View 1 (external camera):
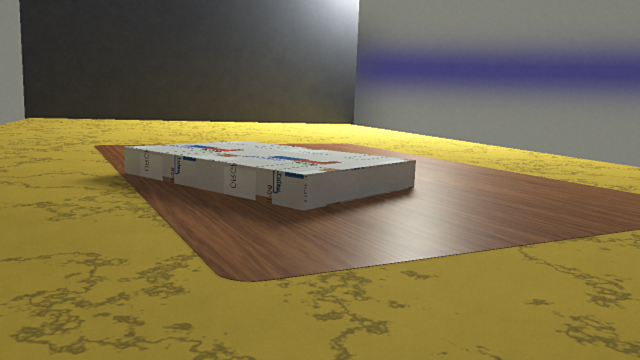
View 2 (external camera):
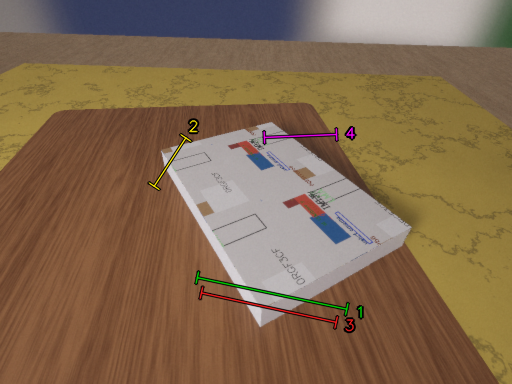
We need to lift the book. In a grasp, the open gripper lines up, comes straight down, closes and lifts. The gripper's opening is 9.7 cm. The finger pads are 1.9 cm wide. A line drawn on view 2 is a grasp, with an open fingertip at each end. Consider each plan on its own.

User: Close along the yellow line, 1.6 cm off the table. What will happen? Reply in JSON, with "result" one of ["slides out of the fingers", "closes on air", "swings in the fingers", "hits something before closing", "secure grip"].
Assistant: {"result": "slides out of the fingers"}

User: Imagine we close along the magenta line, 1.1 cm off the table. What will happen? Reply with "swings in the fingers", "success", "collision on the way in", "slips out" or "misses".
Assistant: collision on the way in
